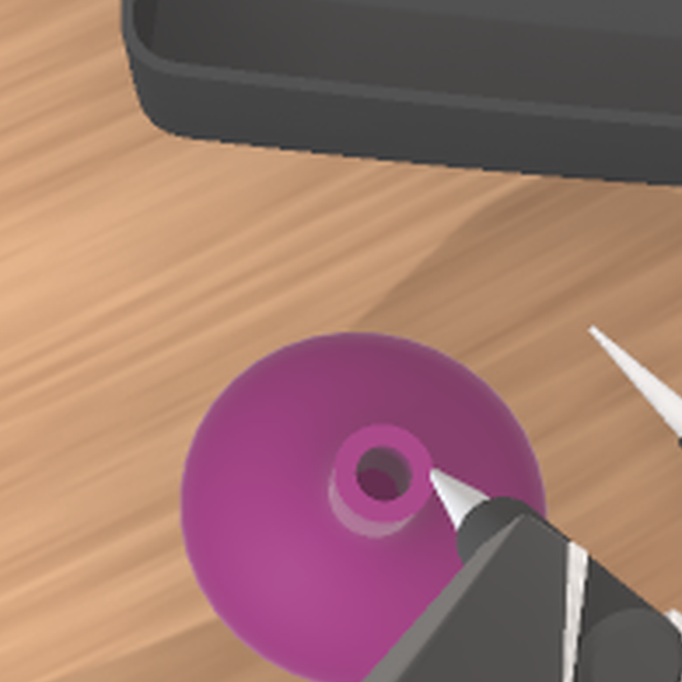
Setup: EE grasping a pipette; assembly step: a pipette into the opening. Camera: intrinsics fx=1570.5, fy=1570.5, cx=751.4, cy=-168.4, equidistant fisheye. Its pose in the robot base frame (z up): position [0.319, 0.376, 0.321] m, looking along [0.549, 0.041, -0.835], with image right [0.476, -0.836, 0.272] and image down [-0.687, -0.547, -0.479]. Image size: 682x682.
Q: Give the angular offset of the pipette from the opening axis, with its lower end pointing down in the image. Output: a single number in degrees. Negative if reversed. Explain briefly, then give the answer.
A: Lower end at (435, 474)
50 mm back along its center line: (560, 596)
If it were straight, that would be at (482, 420)
The difference has a component of 168.4 px down in the image
At about 11.05 px/mm, that's 168.4 / 11.05 = 15.2 mm
Its upper end leans asin(15.2 / 50) = 18° that way, so its lower end points up in the image
Final answer: -18
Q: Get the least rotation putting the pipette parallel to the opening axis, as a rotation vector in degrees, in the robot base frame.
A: [-17, 11, 0]
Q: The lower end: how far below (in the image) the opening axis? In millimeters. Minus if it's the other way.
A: 0.7
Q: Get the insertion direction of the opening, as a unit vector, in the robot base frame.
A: [0.00, 0.00, -1.00]
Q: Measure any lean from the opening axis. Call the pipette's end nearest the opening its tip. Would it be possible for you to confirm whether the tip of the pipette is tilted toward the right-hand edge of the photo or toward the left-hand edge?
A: It is tilted toward the left-hand edge.
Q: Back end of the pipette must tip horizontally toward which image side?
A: Left
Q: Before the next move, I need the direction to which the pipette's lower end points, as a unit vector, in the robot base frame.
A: [0.19, 0.29, -0.94]
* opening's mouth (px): (384, 473)
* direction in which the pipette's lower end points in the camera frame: [-0.41, 0.16, 0.90]
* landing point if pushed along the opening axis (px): (428, 482)
